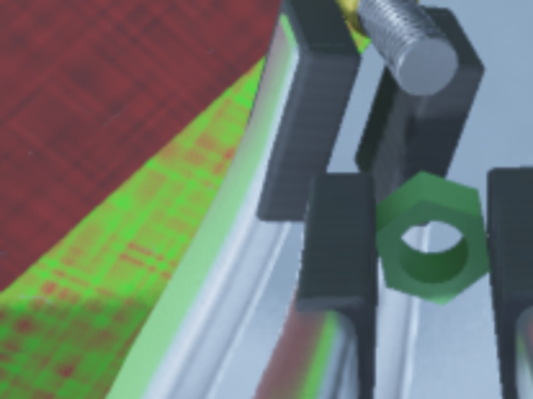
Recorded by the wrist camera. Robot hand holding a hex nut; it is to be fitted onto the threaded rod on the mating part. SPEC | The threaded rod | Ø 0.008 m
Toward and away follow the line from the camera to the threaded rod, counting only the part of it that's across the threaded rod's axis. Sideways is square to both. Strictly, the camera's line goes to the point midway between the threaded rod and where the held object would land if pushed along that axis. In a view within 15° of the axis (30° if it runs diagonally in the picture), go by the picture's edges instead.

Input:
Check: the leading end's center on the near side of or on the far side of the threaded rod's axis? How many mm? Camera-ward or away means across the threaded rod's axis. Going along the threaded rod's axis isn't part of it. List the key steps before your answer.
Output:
Leading end at [431, 222], threaded rod at [427, 68]
Gap along the axis ≈ 2.8 mm
Pushed straight on, it lands at [424, 209]
Its miss has a component of 116.3 px to the far side
Scale that way ≈ 6.56 px/mm
Offset = 116.3 / 6.56 = 17.7 mm
Answer: 17.7 mm to the far side

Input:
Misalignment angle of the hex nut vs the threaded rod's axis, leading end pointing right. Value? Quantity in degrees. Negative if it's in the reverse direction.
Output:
+14

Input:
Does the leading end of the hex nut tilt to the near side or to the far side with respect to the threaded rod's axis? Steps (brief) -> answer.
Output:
Leading end at [431, 222]
10 mm back along its center line: [433, 268]
If it were straight, that would be at [460, 271]
The difference has a component of 14.4 px to the near side
At about 6.53 px/mm, that's 14.4 / 6.53 = 2.2 mm
Its back end leans asin(2.2 / 10) = 13° that way, so its leading end points to the far side
Answer: far side
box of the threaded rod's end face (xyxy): [397, 39, 457, 96]
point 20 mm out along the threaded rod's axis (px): [490, 156]
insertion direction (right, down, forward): [-0.32, -0.36, 0.88]
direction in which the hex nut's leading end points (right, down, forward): [0.00, -0.30, 0.95]
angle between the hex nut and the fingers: 0°
